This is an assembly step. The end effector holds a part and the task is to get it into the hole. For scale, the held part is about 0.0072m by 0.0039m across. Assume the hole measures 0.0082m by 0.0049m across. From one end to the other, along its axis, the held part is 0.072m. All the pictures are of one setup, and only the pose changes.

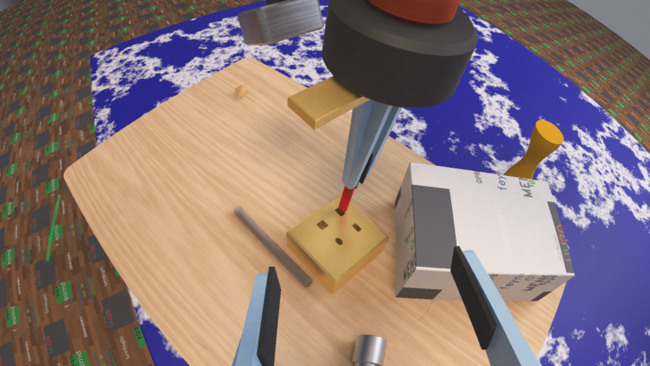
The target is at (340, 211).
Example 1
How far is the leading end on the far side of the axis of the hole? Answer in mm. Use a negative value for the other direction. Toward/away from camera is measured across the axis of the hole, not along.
2.0

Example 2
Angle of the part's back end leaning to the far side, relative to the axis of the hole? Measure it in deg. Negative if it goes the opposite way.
-3
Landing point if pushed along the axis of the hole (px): (342, 210)
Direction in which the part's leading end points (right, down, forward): [-0.12, 0.56, 0.82]

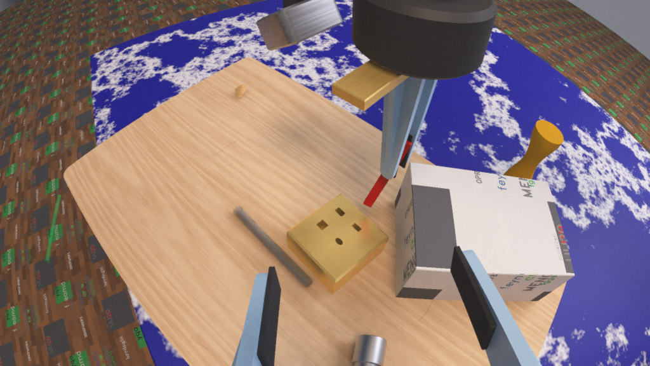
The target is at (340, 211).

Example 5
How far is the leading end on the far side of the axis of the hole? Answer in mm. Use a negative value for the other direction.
5.9

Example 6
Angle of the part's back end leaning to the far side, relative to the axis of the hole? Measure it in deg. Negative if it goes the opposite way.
6
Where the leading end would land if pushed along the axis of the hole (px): (365, 211)
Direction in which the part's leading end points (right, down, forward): [-0.29, 0.62, 0.73]

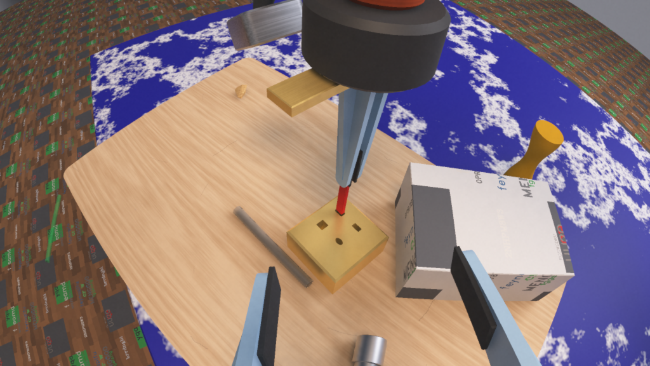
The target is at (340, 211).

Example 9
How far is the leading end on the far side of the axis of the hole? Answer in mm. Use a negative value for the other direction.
0.0

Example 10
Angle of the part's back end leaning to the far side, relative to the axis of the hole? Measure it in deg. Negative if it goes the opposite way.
0
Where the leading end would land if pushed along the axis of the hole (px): (340, 211)
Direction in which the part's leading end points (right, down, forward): [-0.06, 0.61, 0.79]

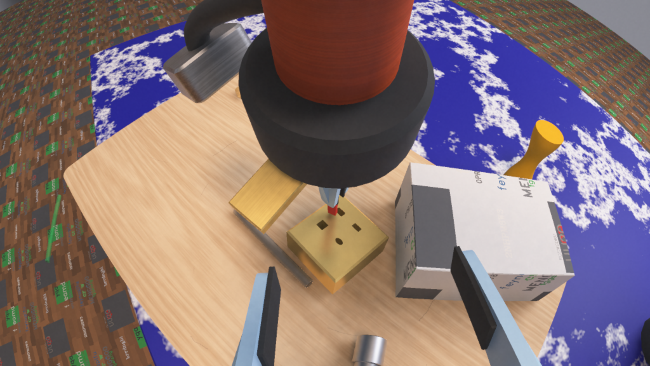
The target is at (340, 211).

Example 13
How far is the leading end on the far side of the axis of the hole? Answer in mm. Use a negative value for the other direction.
-3.6

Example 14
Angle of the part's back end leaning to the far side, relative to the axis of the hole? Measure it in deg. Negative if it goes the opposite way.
-17
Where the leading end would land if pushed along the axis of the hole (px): (332, 214)
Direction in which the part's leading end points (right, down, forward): [0.02, 0.37, 0.93]

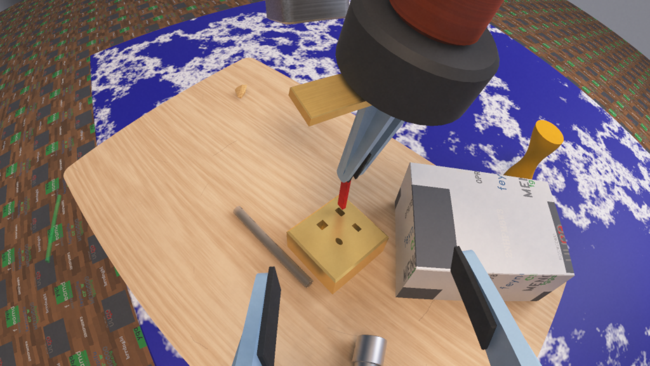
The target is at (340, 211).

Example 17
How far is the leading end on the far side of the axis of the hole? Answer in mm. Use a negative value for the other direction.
2.1

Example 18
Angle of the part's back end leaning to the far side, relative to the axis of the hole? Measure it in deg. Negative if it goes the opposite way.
0
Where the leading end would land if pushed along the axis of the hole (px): (340, 209)
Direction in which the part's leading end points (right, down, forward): [-0.06, 0.61, 0.79]

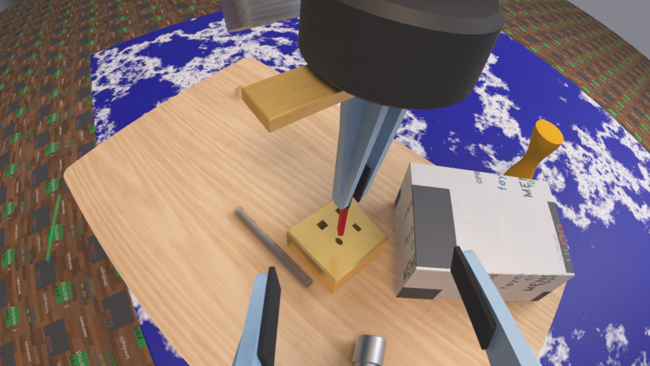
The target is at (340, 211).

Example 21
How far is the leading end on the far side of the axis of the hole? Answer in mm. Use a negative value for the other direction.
-34.1

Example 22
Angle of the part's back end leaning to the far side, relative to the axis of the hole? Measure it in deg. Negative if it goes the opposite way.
0
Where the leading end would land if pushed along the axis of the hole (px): (336, 248)
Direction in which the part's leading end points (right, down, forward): [-0.05, 0.61, 0.79]

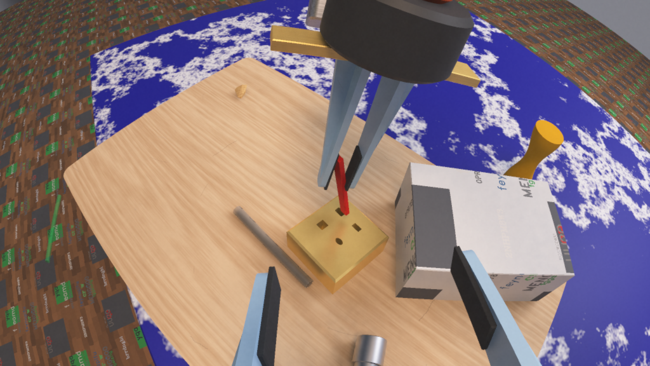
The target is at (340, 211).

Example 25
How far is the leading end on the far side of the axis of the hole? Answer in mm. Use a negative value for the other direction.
-4.9

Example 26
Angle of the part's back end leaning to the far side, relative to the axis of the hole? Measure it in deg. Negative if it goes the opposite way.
-7
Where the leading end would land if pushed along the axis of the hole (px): (343, 217)
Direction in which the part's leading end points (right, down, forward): [0.11, 0.54, 0.84]

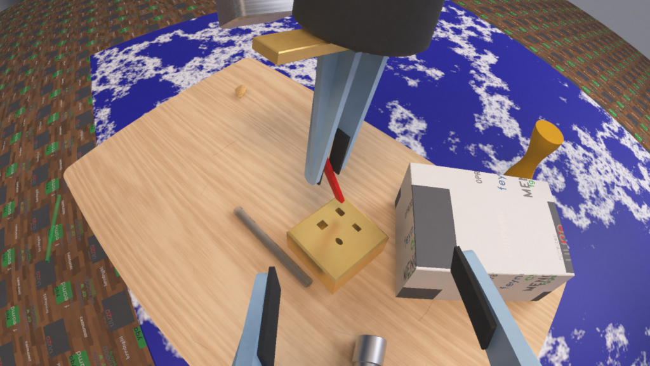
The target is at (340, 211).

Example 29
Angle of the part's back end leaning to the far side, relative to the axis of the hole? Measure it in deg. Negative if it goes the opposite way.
-9
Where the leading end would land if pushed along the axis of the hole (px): (338, 211)
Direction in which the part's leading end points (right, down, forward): [0.23, 0.51, 0.83]
